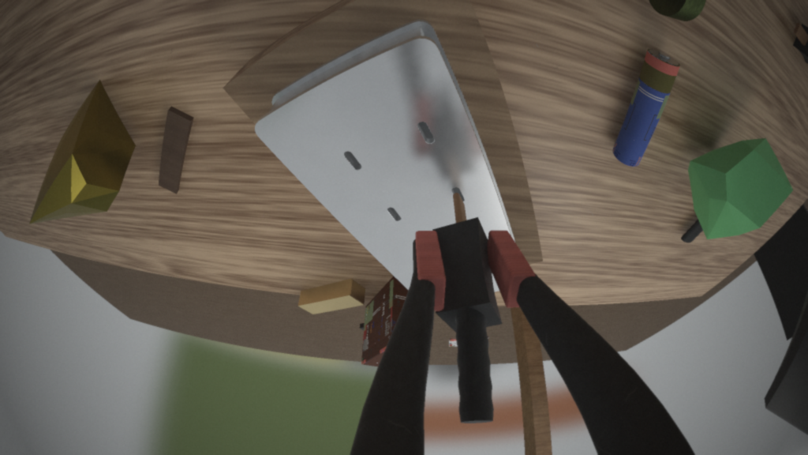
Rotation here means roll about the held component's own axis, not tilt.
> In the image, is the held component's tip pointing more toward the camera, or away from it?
away

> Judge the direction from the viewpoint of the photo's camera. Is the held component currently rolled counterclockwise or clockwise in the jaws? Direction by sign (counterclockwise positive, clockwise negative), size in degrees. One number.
25

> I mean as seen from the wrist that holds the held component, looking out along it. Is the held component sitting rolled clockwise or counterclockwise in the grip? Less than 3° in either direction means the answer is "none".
counterclockwise

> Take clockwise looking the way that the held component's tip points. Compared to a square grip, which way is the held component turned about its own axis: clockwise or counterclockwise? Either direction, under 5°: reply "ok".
counterclockwise

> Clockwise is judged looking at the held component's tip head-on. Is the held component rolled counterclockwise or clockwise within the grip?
clockwise
